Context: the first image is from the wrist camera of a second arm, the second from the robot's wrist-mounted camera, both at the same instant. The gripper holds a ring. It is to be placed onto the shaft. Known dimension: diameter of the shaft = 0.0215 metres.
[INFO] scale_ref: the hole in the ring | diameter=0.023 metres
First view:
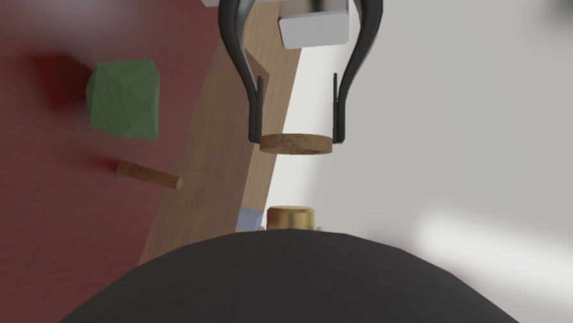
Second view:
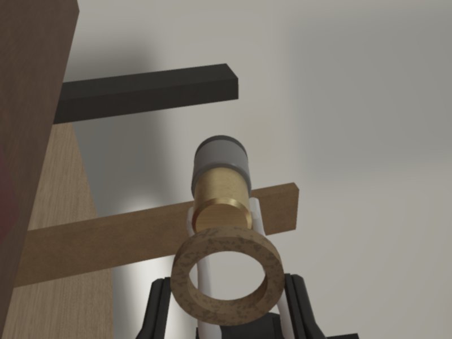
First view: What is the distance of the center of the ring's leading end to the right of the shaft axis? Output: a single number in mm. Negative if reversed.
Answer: 2

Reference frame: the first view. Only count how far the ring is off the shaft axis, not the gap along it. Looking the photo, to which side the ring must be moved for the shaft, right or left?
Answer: Left

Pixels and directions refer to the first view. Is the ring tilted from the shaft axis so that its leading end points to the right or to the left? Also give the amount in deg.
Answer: 0 deg

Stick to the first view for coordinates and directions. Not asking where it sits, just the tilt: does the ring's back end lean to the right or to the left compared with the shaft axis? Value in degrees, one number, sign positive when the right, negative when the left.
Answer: 0
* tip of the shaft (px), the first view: (291, 207)
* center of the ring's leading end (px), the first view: (295, 151)
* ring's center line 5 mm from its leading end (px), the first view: (296, 140)
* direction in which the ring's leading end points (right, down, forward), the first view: [-0.02, 1.00, -0.07]
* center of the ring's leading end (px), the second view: (227, 270)
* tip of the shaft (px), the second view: (221, 225)
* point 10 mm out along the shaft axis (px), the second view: (221, 242)
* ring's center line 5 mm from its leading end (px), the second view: (227, 282)
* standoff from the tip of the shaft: 25 mm
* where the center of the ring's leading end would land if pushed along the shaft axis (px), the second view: (225, 224)
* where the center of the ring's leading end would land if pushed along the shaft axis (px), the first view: (294, 207)

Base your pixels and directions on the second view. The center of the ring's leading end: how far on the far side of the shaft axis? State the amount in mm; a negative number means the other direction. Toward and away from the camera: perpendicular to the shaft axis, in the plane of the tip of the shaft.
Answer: -1

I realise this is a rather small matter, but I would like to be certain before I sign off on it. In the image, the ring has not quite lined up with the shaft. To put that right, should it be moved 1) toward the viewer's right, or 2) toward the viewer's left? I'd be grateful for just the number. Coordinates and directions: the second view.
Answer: 2

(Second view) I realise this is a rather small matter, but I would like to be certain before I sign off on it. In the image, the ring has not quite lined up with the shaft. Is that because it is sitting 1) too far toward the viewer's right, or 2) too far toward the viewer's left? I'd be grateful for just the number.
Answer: 1
